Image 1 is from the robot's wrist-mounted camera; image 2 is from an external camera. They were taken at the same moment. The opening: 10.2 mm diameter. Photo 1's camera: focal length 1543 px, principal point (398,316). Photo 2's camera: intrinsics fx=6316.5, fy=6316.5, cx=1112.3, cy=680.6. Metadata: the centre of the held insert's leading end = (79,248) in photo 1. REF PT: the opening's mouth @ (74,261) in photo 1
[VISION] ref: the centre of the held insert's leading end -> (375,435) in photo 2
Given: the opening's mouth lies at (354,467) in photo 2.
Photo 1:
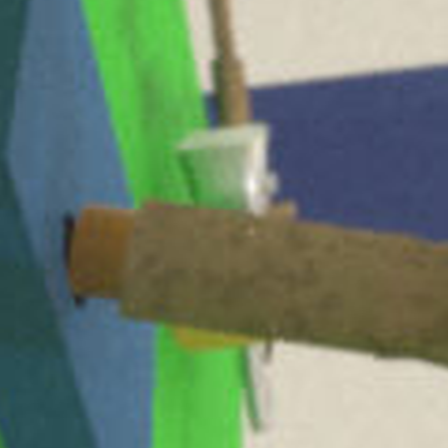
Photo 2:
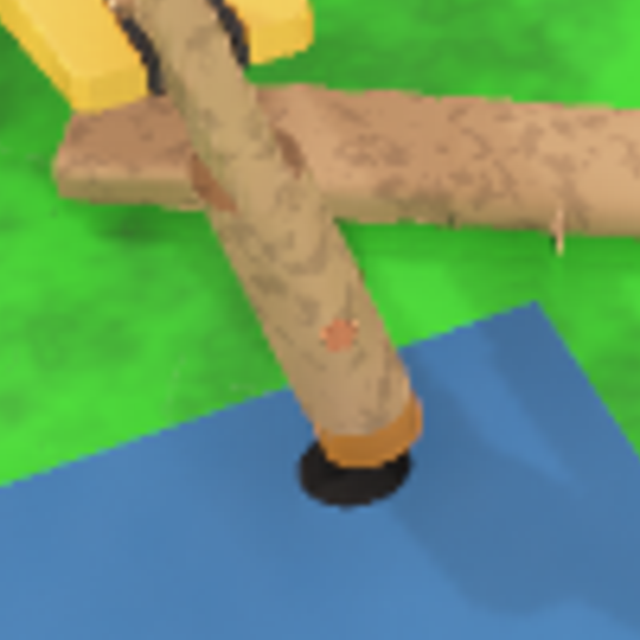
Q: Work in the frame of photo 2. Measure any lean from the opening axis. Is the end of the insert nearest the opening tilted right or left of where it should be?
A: right
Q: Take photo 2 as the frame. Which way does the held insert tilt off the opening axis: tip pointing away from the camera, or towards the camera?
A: towards
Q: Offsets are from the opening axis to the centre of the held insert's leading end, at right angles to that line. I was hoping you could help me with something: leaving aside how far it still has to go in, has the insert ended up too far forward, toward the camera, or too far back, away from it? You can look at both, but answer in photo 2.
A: back
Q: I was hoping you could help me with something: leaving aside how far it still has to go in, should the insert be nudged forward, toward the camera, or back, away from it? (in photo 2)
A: forward
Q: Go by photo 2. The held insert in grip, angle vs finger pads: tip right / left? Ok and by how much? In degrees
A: 13 deg right
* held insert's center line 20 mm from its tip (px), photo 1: (277,278)
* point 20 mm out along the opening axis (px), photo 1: (269,237)
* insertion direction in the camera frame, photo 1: [-0.99, 0.12, -0.01]
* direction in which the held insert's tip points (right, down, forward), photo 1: [-0.99, -0.15, -0.02]
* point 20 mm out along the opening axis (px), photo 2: (328,299)
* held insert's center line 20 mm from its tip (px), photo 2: (293,263)
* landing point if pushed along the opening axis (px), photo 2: (377,445)
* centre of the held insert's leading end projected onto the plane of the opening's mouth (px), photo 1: (67,250)
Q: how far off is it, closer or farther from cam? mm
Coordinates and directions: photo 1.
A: closer, 3.1 mm
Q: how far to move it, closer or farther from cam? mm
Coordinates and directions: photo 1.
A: farther, 3.1 mm
